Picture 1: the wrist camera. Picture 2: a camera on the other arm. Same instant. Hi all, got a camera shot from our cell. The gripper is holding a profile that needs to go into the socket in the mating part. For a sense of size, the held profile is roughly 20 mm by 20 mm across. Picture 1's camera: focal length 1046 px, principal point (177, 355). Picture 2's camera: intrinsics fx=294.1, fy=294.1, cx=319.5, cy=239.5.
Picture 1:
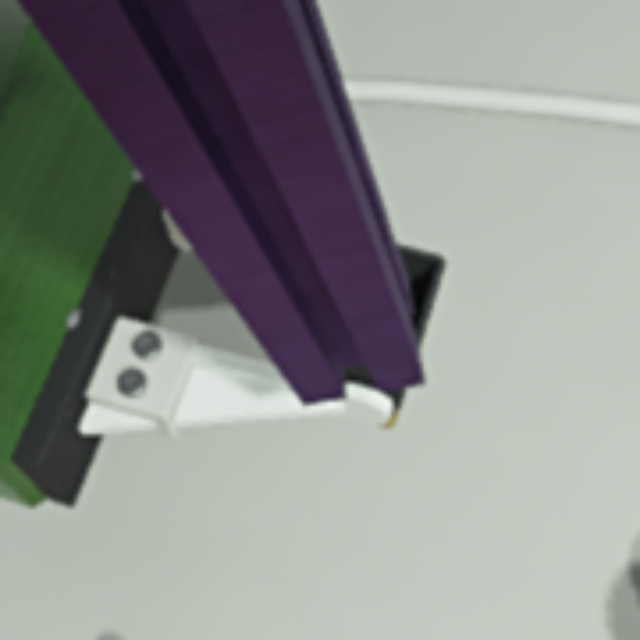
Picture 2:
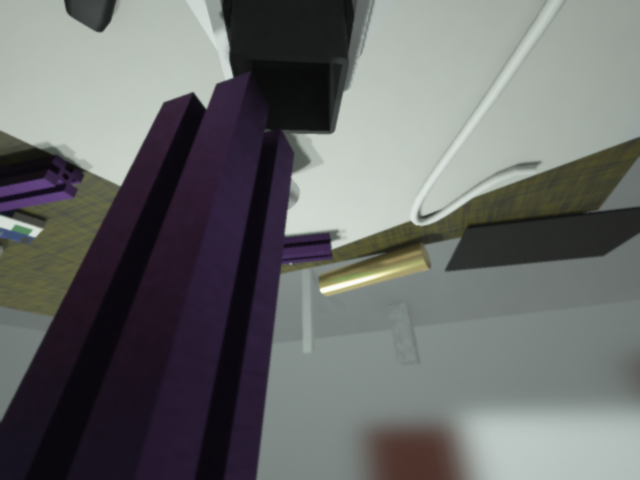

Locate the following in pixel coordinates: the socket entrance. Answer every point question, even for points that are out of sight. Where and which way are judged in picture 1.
(366, 294)
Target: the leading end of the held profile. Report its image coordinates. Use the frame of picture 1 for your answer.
(355, 340)
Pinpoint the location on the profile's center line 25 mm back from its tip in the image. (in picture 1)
(323, 274)
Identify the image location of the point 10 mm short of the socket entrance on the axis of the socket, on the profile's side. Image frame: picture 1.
(371, 267)
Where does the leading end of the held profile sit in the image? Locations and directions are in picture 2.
(234, 129)
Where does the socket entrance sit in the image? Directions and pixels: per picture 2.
(290, 100)
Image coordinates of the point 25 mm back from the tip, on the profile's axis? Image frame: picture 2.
(207, 224)
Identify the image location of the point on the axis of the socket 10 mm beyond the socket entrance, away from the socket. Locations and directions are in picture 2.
(290, 138)
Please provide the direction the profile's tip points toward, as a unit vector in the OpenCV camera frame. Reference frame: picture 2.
[0.04, -0.85, 0.52]
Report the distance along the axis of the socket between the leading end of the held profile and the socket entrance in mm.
7.2 mm
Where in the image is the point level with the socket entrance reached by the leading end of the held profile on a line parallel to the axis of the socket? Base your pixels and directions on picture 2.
(235, 102)
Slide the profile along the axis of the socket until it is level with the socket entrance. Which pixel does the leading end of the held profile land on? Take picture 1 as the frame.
(352, 357)
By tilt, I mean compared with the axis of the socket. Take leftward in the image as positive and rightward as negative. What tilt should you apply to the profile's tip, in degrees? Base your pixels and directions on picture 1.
14°
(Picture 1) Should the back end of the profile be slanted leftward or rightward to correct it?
It should be slanted rightward.
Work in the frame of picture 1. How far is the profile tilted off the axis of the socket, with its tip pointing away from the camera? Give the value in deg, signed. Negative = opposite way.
4
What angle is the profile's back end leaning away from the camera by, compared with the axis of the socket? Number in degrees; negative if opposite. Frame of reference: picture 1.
-4
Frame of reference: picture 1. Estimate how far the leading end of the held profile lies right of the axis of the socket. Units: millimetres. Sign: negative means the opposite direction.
-0.4
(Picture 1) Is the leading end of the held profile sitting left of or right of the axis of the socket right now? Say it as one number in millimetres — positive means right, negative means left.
-0.4
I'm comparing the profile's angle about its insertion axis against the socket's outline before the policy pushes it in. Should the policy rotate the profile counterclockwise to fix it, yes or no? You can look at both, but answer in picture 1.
No.
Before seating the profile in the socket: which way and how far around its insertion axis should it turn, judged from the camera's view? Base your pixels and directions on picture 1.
clockwise 24°
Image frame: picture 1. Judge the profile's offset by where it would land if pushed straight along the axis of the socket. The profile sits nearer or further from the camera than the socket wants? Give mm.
Nearer, 12.3 mm.
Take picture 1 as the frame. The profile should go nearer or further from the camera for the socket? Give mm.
Further, 12.3 mm.
